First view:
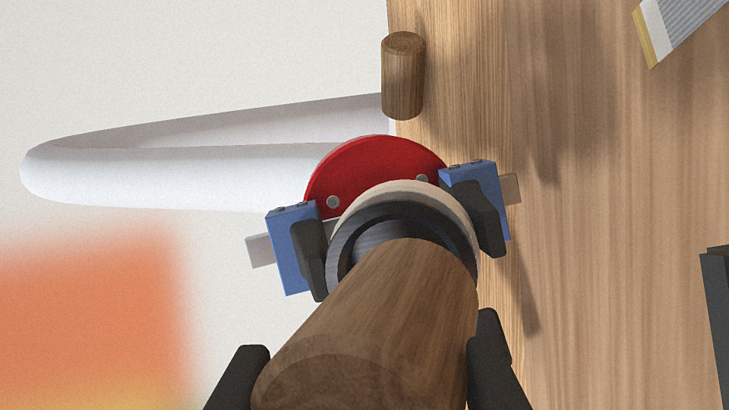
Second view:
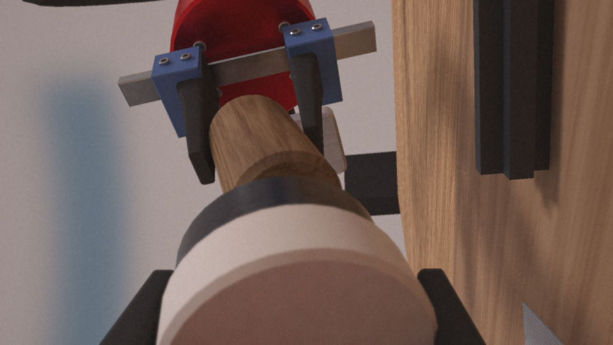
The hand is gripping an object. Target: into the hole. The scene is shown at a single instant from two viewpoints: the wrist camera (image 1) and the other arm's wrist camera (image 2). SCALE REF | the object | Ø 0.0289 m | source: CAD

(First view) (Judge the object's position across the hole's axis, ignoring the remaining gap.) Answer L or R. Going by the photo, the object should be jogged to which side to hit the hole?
L
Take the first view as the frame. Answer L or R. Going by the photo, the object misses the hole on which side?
R
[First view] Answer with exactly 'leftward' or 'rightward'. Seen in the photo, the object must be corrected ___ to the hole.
leftward
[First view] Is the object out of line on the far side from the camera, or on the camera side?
On the camera side, 3.0 mm.
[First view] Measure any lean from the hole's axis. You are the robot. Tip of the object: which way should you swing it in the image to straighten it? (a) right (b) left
b
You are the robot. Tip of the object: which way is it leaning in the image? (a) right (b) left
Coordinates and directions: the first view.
a
